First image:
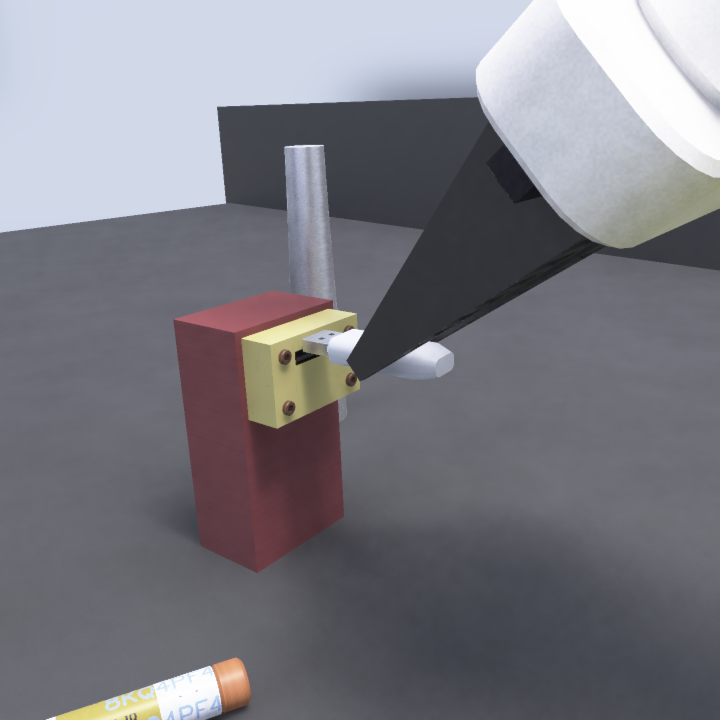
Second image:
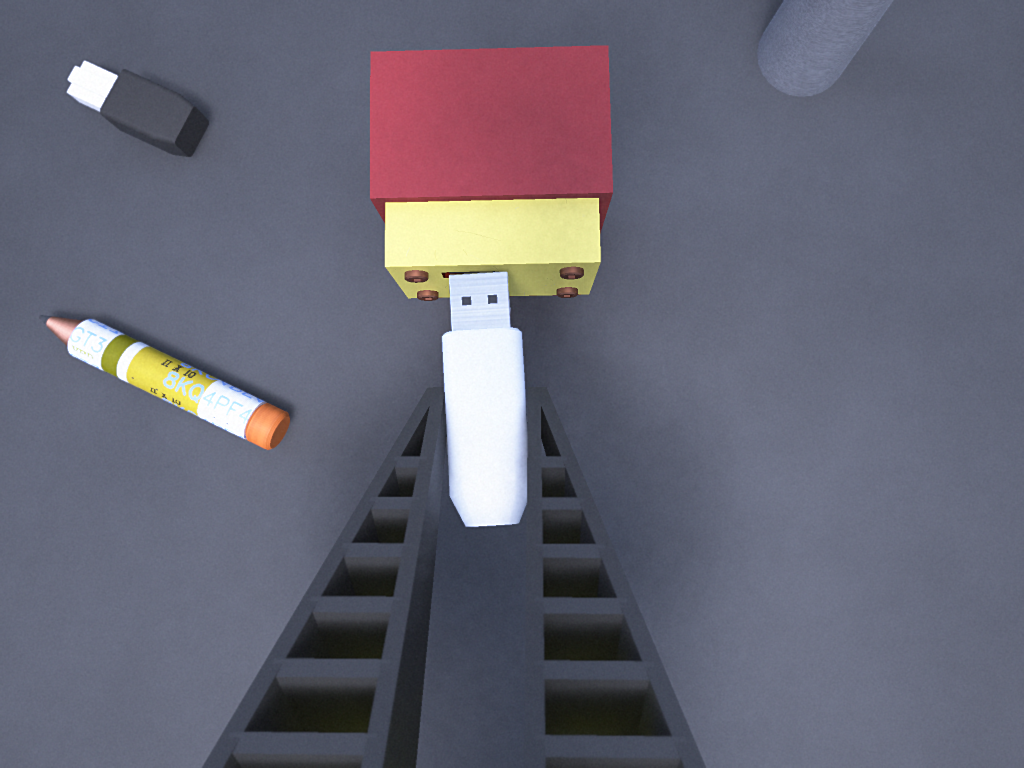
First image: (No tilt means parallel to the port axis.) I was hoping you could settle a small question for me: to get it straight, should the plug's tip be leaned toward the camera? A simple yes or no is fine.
No
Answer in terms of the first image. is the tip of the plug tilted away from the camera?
no
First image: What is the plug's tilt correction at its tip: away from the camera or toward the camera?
The tip needs 2° away from the camera.
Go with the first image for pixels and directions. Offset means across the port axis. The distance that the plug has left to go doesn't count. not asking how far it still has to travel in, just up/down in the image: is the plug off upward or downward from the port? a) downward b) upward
b
